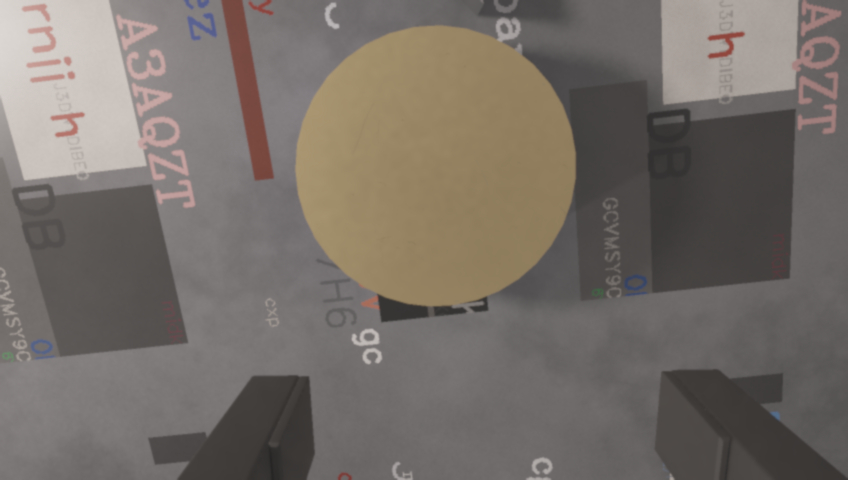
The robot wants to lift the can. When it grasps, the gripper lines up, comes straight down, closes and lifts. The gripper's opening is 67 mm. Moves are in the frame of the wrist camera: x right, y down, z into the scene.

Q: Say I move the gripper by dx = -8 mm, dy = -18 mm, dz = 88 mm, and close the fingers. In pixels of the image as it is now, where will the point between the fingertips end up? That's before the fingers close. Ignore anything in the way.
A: (434, 285)

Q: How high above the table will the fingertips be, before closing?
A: 18 mm

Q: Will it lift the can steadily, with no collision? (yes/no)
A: no

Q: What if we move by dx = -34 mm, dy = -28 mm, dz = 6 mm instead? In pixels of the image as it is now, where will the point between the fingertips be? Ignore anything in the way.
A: (315, 265)

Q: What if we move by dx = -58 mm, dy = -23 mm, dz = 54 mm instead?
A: (263, 277)

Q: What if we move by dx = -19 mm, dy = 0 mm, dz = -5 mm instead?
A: (386, 420)
